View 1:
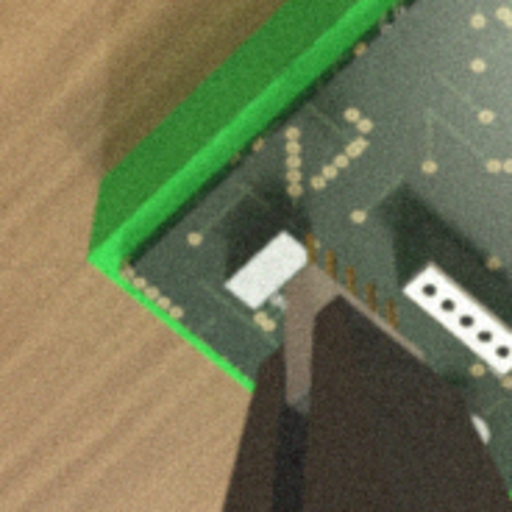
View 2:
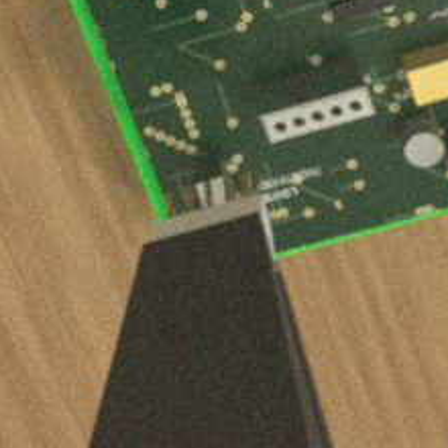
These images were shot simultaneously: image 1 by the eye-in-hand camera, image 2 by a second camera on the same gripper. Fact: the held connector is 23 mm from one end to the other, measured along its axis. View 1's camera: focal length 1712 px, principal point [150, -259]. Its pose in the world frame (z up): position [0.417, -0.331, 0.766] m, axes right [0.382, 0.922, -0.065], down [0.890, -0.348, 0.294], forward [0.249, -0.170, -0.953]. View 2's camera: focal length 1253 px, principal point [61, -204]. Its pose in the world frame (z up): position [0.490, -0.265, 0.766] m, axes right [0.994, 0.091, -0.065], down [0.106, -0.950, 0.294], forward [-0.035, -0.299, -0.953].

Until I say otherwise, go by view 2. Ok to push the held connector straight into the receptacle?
No. Move the held connector 1.53 cm right and 0.33 cm toward the camera. Then guide it straight in.

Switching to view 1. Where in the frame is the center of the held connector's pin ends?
[350, 270]

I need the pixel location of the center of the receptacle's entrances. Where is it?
[466, 321]

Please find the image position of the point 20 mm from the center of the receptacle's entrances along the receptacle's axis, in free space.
[492, 462]

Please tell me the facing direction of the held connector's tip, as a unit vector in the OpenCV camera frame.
[0.06, -0.29, 0.95]

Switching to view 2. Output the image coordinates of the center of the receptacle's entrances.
[317, 117]

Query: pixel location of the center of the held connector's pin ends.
[207, 183]

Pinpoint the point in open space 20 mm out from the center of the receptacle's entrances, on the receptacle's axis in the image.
[340, 210]

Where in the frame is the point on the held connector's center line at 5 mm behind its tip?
[209, 207]

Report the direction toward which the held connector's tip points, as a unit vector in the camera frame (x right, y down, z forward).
[0.06, -0.29, 0.95]

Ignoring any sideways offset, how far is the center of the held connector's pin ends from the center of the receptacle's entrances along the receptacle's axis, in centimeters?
0.69 cm

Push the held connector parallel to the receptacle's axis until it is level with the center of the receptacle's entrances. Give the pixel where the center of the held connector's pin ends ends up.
[205, 153]

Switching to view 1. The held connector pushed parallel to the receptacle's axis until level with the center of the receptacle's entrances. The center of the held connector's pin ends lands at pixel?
[347, 229]

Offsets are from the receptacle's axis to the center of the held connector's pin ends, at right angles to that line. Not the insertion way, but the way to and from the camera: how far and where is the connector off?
11.7 mm too close to the camera

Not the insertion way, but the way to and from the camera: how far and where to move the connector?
11.7 mm farther from the camera
